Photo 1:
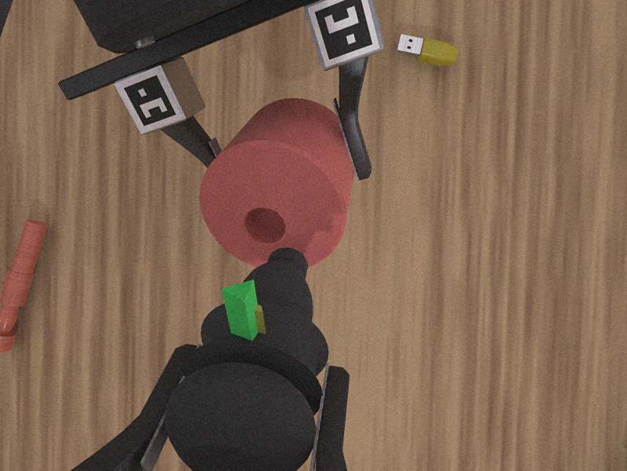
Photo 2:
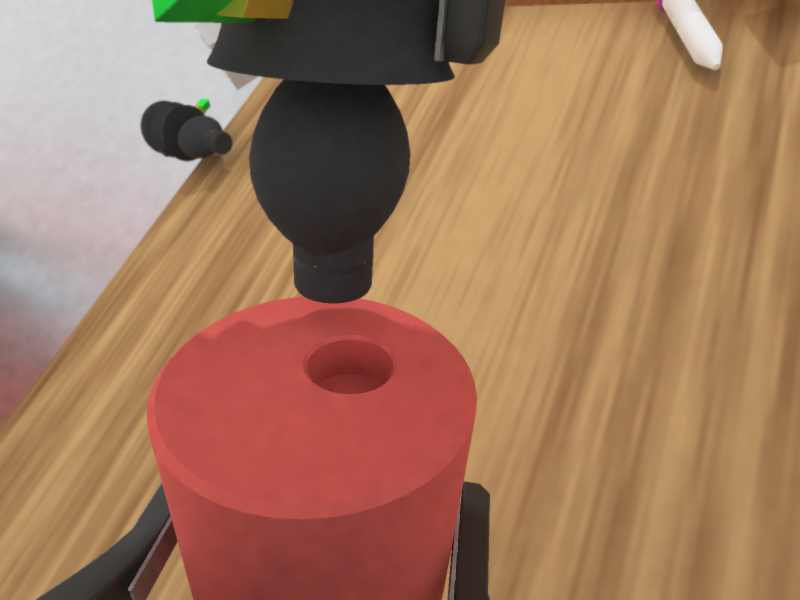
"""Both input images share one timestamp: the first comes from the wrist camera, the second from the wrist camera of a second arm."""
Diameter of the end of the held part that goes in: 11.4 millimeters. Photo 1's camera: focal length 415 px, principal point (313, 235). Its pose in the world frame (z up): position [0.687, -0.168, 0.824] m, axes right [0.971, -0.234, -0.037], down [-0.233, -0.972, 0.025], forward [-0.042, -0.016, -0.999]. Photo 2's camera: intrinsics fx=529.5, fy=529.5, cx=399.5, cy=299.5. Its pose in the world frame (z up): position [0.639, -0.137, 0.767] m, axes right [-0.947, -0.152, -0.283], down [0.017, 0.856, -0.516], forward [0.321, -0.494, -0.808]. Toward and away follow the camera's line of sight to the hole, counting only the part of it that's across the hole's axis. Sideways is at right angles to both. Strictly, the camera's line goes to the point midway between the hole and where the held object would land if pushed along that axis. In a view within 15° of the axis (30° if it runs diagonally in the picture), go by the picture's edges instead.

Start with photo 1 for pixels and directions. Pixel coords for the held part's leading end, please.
(288, 262)

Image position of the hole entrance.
(264, 227)

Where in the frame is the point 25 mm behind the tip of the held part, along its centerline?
(268, 330)

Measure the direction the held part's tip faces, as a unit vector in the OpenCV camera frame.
[0.14, -0.58, 0.81]

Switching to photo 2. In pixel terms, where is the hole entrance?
(350, 362)

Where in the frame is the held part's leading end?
(333, 285)

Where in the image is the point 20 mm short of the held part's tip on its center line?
(334, 148)

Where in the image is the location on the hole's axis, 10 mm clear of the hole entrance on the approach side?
(351, 300)

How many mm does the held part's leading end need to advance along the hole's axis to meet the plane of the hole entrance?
6.0 mm

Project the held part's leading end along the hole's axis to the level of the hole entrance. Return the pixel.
(333, 319)

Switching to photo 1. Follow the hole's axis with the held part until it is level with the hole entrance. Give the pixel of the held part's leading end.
(292, 250)

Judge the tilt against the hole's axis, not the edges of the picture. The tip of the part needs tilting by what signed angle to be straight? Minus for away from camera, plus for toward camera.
-2°

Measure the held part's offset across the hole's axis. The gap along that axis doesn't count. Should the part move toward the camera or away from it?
toward

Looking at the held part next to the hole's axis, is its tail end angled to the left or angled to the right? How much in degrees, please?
Right, 2 degrees

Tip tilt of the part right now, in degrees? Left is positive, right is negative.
+2°

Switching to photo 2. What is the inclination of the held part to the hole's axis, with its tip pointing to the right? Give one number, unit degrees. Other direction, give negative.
-1

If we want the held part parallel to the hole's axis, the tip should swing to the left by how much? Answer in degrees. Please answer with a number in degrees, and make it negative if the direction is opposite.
-1
